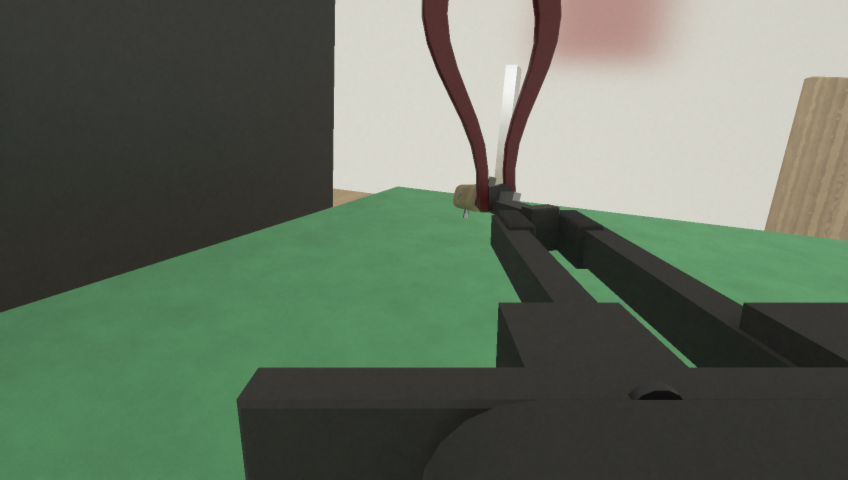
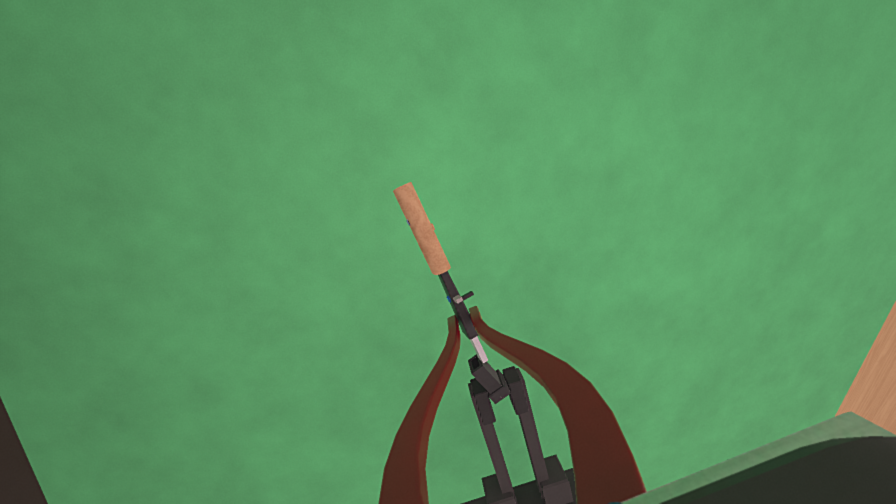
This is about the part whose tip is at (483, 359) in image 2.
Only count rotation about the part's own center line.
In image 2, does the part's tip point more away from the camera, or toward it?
away
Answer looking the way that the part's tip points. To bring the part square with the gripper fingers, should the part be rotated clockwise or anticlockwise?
clockwise
